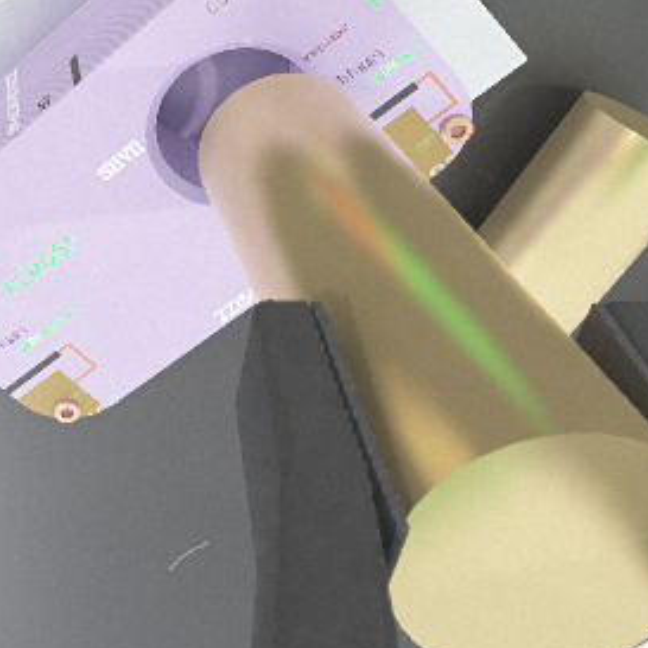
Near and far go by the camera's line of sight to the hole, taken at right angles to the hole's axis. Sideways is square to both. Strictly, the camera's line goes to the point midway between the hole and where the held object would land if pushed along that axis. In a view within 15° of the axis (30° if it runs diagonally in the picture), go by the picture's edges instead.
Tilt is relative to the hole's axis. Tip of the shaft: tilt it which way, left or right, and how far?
2° to the right
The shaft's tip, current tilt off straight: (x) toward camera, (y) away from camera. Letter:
y
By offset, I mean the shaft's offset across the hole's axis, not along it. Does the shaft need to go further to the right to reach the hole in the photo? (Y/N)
N
